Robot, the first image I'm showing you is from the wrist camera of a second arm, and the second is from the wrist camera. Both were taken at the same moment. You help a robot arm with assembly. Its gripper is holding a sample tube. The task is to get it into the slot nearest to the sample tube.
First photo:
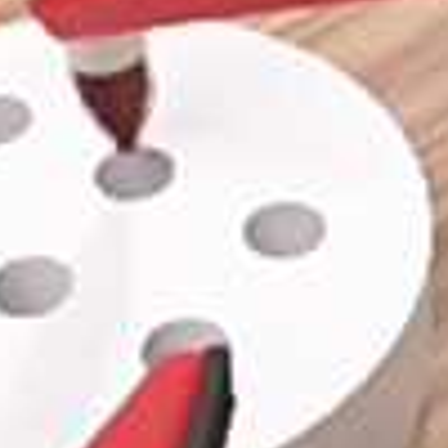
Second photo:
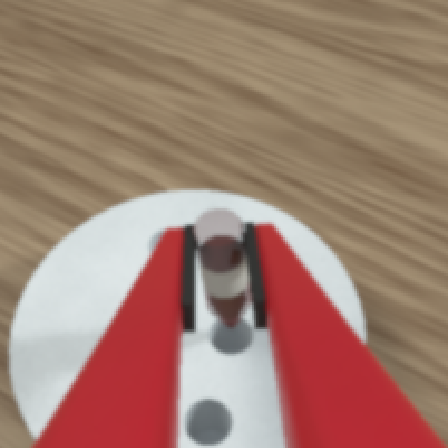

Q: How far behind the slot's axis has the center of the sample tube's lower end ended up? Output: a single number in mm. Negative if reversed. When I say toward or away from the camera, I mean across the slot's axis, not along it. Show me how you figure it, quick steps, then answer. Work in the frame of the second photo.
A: The second photo: tip at (231, 323), slot at (230, 334)
The first photo: tip at (127, 148), slot at (134, 173)
Let g be the gap along the axis, d the offset away from the second photo's camera, and s the offset to the right in the second photo
s ≈ 0.3 mm
In the second photo it looks 2.6 mm out along the axis: 0.51 g + 0.86 d = 2.6
In the first photo it looks 3.3 mm out along the axis: 0.74 g + 0.27 d + 0.61 s = 3.3
Solving: g = 4.0 mm, d = 0.7 mm
Final answer: 0.7
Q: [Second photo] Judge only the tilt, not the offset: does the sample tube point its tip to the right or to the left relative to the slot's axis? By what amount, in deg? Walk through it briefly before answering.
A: Tip at (231, 323)
30 mm back along its center line: (220, 246)
If it were straight, that would be at (228, 249)
The difference has a component of 7.5 px to the left
At about 4.5 px/mm, that's 7.5 / 4.5 = 1.7 mm
Its tail end leans asin(1.7 / 30) = 3° that way, so its tip points to the right
Final answer: Right, 3 deg
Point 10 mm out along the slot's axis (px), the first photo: (126, 116)
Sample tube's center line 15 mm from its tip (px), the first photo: (109, 64)
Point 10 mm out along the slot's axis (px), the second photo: (229, 312)
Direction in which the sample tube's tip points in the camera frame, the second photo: [0.12, 0.74, 0.67]
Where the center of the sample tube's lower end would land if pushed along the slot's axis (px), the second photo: (231, 332)
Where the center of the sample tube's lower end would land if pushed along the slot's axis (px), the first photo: (130, 171)
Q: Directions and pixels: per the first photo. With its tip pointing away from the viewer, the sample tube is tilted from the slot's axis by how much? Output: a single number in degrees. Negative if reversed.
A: 2
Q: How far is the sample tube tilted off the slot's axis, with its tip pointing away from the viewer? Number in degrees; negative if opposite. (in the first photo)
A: 2
